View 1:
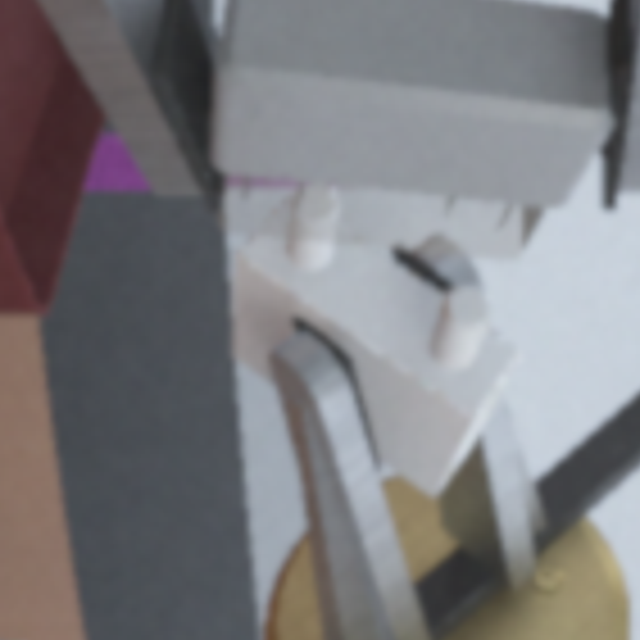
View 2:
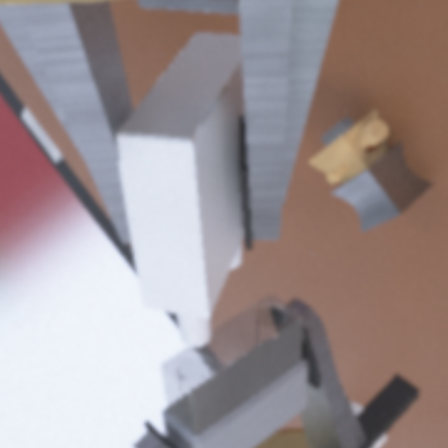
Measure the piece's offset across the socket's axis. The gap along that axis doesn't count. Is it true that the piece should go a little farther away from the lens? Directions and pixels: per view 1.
No

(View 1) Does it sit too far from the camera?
Yes.

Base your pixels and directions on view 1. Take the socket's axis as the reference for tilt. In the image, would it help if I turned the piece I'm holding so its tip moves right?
Yes

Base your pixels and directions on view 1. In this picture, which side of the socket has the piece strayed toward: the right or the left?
It has strayed toward the right.
